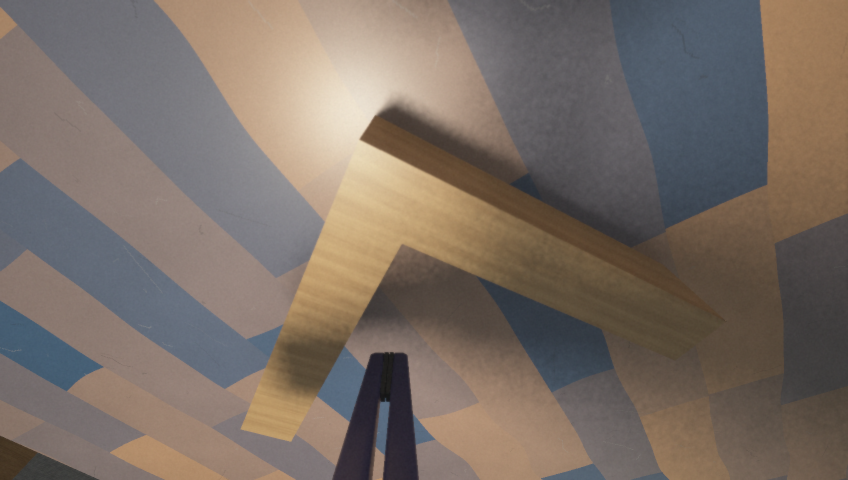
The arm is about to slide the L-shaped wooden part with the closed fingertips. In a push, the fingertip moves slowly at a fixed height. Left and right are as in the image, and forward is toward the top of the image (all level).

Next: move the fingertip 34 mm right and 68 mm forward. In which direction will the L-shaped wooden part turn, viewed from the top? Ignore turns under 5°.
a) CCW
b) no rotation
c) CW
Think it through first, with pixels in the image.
The push goes from [389, 356] to [506, 173].
In the image, it goes mostly up.
The center of mass is at [426, 282]. Projected to the push's height, it's at [426, 298].
The push's line passes through the center of mass.
Pushing up, through the center of mass, slides it with almost no turn.
Answer: b
